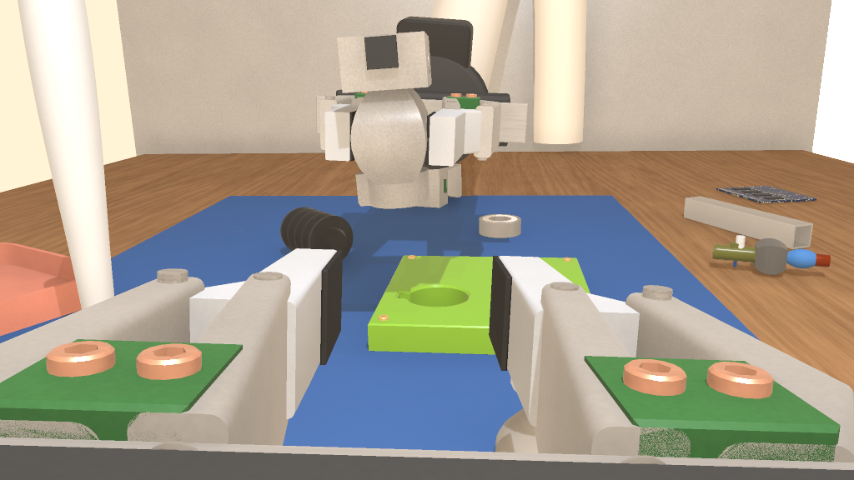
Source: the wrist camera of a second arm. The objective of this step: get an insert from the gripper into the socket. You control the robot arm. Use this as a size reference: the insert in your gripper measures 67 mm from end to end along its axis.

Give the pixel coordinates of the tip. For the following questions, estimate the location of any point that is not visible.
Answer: [400, 202]
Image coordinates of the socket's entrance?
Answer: [437, 295]
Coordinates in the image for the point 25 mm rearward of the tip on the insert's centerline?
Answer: [395, 142]
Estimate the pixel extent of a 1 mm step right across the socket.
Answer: 2.2
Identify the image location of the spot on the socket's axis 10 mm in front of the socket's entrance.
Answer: [437, 273]
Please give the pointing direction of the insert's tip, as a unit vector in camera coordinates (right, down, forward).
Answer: [0.07, 0.97, 0.25]
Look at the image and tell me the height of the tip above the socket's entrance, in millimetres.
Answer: 43
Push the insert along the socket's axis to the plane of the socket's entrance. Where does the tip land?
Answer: [402, 300]
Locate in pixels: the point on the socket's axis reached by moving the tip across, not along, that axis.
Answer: [436, 199]
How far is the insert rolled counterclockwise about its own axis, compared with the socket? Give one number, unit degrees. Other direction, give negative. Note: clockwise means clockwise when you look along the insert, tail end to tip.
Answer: 4
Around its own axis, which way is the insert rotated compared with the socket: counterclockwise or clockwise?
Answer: counterclockwise
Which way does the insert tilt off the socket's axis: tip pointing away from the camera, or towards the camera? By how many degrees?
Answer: 0°
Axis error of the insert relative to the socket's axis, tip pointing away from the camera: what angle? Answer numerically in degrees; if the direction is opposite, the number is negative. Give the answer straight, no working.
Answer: 0
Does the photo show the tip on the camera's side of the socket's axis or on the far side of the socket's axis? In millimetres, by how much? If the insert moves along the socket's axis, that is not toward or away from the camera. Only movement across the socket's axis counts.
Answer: 5 mm to the camera's side
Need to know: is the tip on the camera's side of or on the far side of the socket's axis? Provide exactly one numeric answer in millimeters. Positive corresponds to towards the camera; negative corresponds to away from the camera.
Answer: 5
